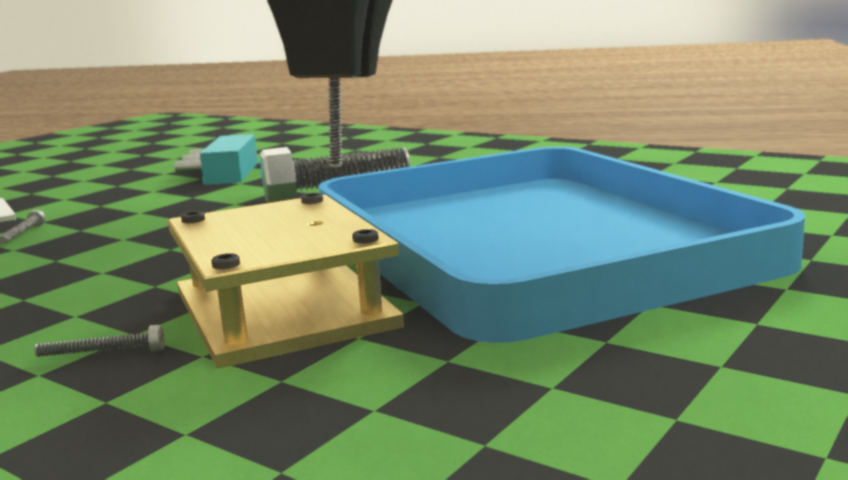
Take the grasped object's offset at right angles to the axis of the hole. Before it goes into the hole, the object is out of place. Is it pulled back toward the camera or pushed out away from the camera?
Pulled back
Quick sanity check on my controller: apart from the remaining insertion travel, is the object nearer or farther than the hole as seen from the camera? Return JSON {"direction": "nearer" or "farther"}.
{"direction": "nearer"}
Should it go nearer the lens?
No
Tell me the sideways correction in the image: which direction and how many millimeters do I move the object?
Left, 6 mm
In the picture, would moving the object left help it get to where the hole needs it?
Yes
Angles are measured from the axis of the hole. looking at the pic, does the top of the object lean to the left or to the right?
right
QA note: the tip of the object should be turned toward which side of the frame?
Right
